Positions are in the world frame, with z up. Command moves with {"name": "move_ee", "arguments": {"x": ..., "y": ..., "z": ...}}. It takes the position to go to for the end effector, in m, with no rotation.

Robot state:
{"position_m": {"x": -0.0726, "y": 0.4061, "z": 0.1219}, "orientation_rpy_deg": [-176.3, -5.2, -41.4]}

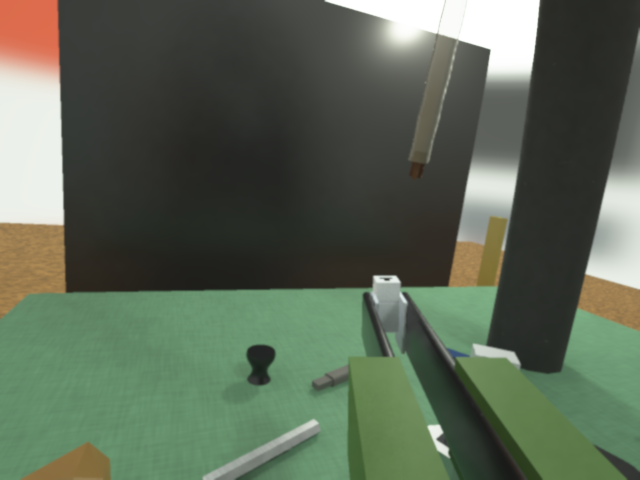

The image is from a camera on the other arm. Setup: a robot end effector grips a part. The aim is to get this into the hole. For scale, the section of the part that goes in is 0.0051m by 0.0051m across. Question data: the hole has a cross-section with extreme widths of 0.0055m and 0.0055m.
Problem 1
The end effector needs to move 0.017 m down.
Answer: {"name": "move_ee", "arguments": {"x": -0.0726, "y": 0.4061, "z": 0.1049}}
